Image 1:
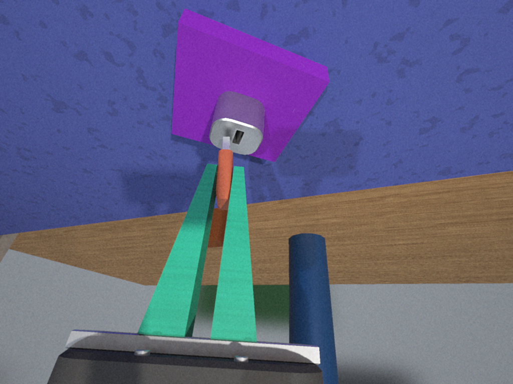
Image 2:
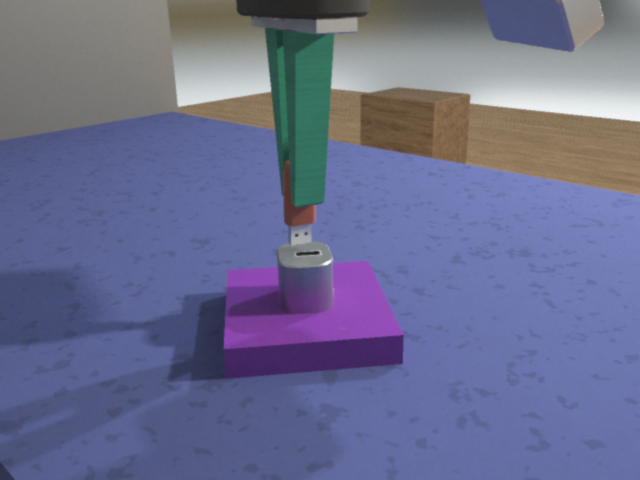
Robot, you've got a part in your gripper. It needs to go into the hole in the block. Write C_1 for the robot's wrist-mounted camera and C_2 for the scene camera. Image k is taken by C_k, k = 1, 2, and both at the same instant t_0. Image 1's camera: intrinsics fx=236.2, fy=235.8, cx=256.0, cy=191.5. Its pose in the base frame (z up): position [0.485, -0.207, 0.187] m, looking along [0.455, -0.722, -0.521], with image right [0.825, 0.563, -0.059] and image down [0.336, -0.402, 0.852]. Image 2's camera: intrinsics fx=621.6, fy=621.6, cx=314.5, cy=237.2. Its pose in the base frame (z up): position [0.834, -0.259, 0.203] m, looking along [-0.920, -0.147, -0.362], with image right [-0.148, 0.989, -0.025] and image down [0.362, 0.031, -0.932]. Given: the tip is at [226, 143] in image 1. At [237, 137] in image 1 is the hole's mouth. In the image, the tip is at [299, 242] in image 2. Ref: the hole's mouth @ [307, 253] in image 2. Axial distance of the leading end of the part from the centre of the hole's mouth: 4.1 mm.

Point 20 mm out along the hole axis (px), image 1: [234, 161]
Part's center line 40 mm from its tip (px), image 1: [224, 195]
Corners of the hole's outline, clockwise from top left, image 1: [236, 129], [244, 132], [239, 144], [231, 142]
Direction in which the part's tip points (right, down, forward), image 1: [-0.03, -0.86, 0.51]
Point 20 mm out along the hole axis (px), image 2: [306, 217]
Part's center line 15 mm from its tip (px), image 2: [299, 216]
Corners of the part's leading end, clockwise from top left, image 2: [287, 242], [308, 238], [311, 242], [290, 246]
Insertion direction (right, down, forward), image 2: [0.03, 0.93, 0.36]
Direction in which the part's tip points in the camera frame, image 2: [0.00, 0.90, 0.44]
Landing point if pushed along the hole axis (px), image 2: [300, 249]
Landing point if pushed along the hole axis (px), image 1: [227, 138]
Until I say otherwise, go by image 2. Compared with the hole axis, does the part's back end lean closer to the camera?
Yes
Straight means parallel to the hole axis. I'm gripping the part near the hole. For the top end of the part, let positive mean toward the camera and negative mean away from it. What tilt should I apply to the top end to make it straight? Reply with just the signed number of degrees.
-5
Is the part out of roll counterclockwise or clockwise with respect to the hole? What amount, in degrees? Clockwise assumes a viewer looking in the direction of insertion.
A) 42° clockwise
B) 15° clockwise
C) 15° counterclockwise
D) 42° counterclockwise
C
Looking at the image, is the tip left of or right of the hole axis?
Left
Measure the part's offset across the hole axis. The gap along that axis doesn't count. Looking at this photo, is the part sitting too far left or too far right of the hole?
It's sitting too far left.
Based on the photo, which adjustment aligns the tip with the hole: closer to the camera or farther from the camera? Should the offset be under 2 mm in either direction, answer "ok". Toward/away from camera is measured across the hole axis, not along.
Closer
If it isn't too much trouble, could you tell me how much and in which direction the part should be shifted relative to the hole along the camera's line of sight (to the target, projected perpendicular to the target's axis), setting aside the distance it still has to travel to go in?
5.9 mm toward the camera
